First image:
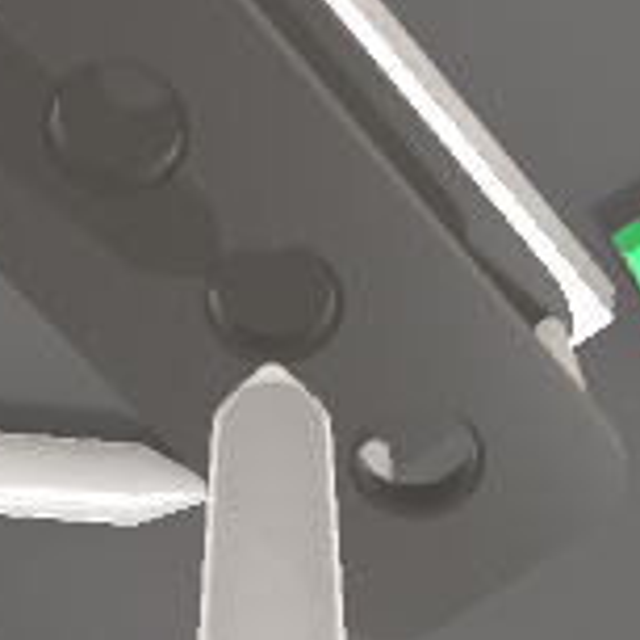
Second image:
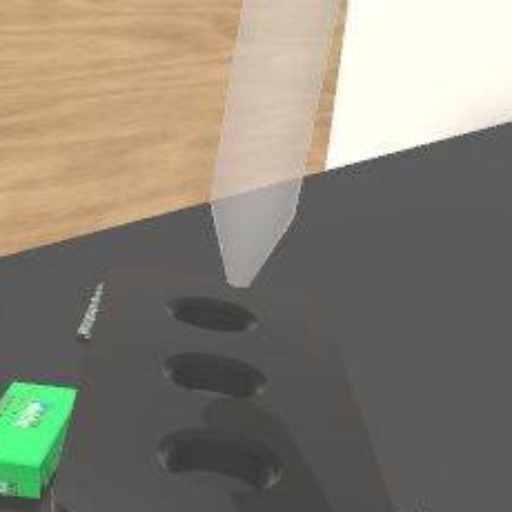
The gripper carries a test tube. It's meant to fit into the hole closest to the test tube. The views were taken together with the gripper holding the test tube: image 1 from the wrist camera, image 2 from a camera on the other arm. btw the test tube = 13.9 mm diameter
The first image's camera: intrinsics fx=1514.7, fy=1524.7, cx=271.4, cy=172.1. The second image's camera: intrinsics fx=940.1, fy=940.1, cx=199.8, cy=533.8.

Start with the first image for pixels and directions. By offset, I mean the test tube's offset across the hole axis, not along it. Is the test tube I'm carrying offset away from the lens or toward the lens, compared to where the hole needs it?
It's offset away from the lens.
